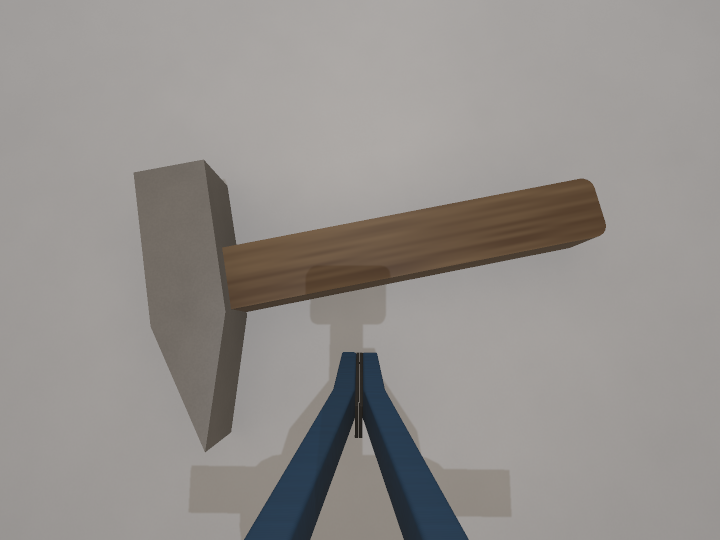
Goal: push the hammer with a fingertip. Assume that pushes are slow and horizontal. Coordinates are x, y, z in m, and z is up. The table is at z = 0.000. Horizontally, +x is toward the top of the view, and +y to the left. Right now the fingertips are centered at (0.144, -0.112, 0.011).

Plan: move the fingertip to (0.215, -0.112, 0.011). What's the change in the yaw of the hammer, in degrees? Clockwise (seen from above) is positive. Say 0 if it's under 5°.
-31

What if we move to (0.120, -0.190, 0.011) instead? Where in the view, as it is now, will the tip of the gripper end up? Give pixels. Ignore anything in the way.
(548, 425)
